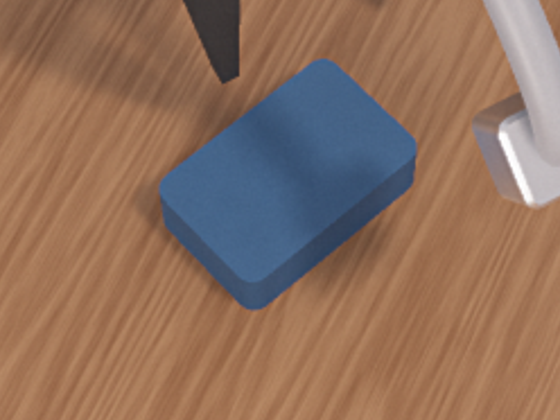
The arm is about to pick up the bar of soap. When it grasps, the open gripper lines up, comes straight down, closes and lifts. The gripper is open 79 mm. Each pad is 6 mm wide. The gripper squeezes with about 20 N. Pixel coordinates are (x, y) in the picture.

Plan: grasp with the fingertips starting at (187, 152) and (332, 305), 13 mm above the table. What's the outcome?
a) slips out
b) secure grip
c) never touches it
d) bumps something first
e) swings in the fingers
b
